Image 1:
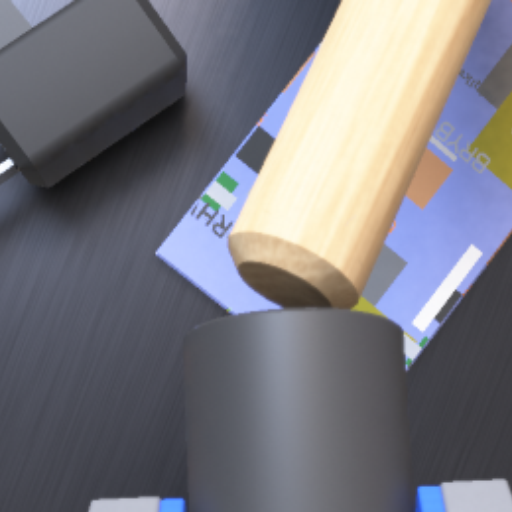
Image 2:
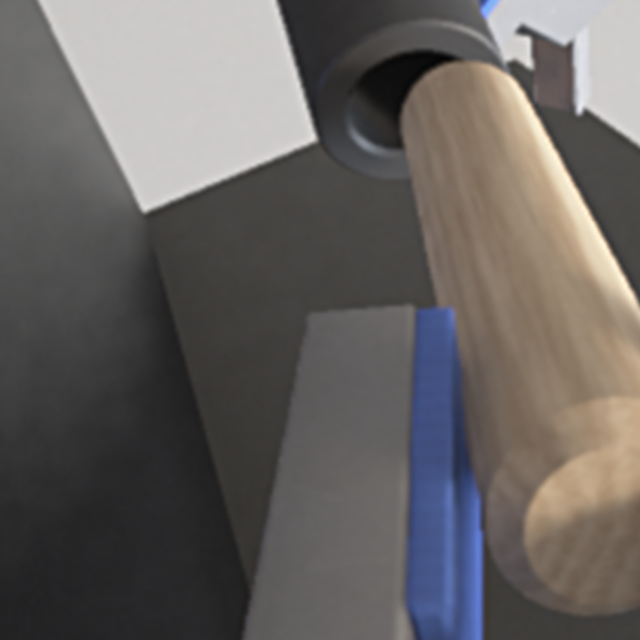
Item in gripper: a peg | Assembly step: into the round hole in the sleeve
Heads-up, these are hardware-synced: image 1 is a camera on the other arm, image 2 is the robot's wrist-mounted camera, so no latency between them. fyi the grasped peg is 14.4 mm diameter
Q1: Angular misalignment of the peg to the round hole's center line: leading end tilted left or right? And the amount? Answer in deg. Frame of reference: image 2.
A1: 1.0° right
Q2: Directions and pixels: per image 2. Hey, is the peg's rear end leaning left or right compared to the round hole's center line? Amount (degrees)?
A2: 1.0° left
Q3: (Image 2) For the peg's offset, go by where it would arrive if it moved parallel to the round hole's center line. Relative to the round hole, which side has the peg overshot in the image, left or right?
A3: Right
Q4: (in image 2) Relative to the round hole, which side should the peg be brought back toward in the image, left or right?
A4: Left
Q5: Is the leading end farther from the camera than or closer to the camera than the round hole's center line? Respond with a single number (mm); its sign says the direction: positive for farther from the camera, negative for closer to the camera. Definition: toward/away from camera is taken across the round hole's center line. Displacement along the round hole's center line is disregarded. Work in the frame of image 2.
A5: +2
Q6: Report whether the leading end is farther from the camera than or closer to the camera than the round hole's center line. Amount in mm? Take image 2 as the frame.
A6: 2 mm farther
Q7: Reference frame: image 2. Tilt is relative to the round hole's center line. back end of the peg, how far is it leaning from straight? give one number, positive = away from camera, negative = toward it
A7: -26.6°
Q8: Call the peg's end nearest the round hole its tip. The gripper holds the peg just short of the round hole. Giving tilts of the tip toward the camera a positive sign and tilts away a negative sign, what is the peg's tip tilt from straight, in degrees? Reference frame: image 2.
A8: -26.6°
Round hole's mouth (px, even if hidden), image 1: x=294, y=336
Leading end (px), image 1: x=284, y=290
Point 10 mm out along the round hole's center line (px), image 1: x=289, y=243
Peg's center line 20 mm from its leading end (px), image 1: x=361, y=124
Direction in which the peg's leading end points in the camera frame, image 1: [-0.38, 0.90, -0.20]
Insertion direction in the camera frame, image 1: [0.05, 0.99, -0.09]
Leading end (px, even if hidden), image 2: x=464, y=119
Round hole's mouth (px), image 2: x=414, y=105
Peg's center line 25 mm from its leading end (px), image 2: x=489, y=187
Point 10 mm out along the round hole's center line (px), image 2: x=435, y=162
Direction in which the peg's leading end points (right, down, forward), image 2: [-0.22, -0.33, 0.92]
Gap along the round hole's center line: 3 mm
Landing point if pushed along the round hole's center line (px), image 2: x=457, y=100
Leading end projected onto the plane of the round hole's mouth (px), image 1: x=286, y=324
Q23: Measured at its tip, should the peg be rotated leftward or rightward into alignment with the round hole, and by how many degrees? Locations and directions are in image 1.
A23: Rightward, 26.0°
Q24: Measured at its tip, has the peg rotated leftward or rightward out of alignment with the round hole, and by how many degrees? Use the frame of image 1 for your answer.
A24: Leftward, 26.0°
